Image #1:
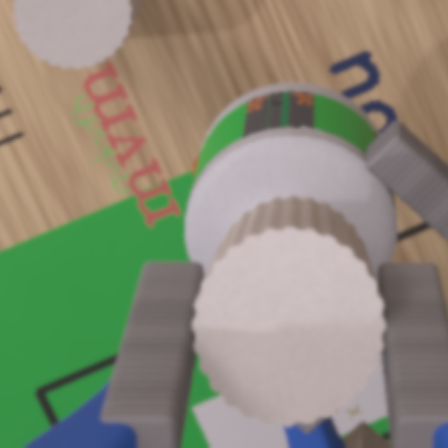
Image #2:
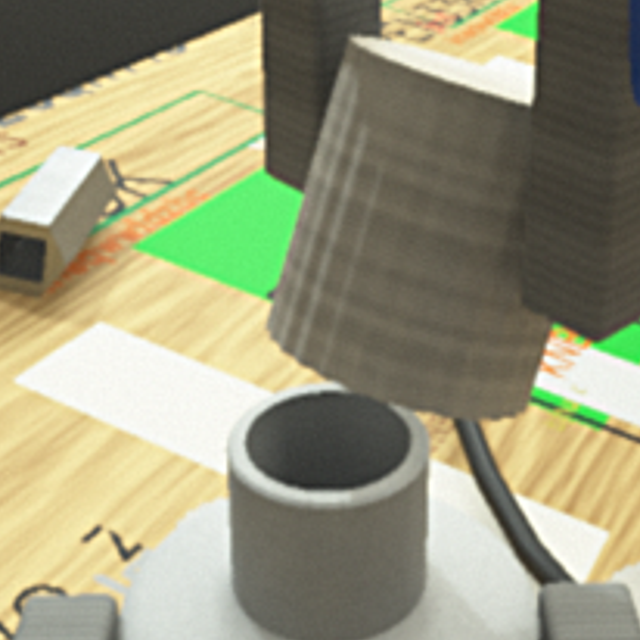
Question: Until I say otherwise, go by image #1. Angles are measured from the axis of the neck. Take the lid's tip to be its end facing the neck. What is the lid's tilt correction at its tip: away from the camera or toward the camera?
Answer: The tip needs 22° toward the camera.
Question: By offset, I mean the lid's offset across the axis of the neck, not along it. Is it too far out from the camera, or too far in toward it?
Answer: Too far in toward the camera, 7.4 mm.
